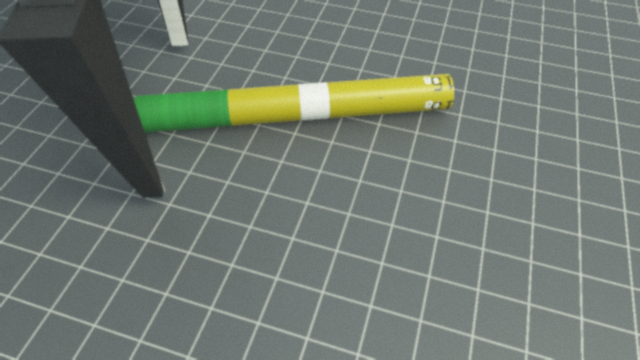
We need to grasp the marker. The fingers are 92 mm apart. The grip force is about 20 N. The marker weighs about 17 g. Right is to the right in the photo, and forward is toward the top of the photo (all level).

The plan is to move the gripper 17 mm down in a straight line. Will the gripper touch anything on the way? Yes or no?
Yes
